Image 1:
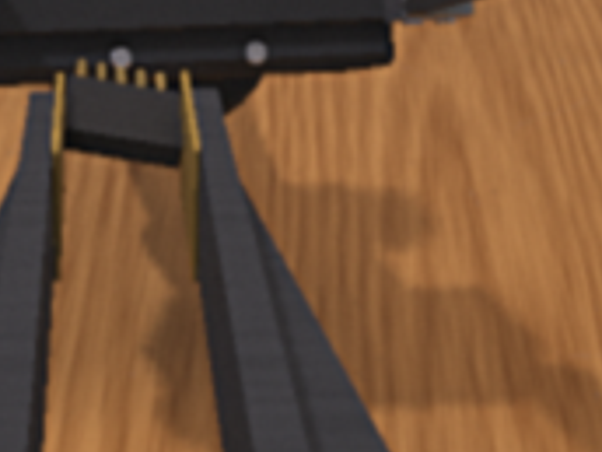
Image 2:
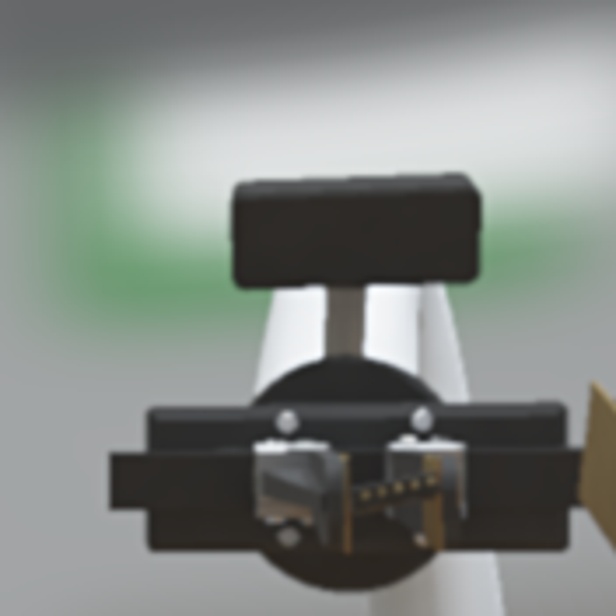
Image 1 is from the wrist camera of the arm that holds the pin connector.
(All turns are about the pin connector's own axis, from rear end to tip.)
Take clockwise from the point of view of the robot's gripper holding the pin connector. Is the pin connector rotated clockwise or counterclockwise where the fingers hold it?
clockwise
